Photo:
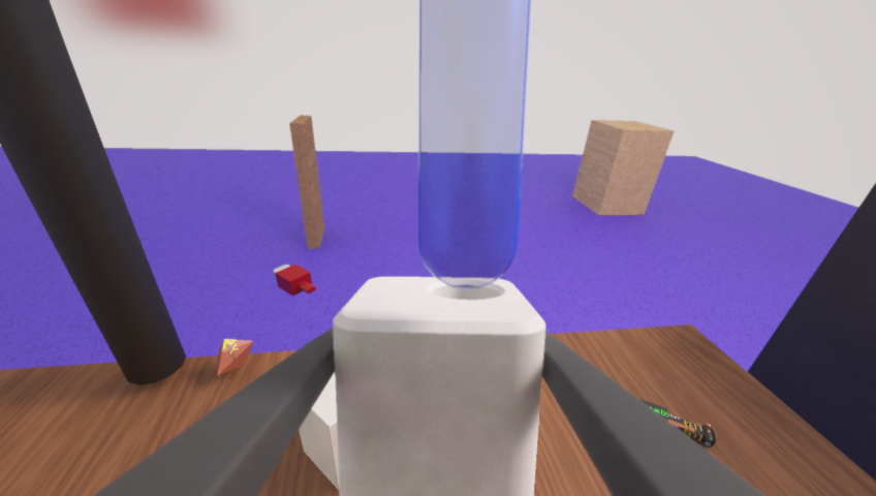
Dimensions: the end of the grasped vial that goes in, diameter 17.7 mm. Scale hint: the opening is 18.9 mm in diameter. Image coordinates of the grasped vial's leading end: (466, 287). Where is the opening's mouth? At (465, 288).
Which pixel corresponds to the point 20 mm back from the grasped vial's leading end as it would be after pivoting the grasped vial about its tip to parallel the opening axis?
(469, 175)

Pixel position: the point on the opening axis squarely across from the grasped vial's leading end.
(466, 258)

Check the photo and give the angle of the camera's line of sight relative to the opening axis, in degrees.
75°

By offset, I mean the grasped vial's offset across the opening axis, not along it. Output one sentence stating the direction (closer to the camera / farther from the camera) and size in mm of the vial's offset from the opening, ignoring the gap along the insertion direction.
The vial is 30.7 mm closer to the camera.

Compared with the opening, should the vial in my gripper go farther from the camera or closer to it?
It should go farther from the camera.

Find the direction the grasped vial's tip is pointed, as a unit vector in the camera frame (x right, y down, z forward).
[-0.01, 0.98, 0.17]

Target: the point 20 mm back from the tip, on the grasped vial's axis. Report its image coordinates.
(469, 175)

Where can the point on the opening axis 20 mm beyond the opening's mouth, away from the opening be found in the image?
(467, 215)

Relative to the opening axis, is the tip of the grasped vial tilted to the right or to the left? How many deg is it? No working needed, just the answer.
0°
